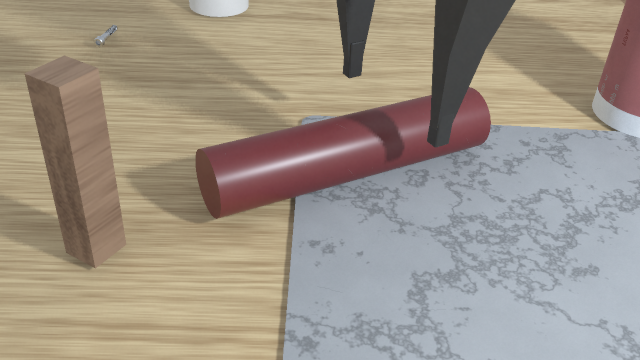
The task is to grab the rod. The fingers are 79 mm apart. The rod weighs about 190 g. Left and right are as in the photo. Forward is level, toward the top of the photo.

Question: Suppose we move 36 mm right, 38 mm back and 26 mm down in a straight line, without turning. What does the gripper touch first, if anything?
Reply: The rod
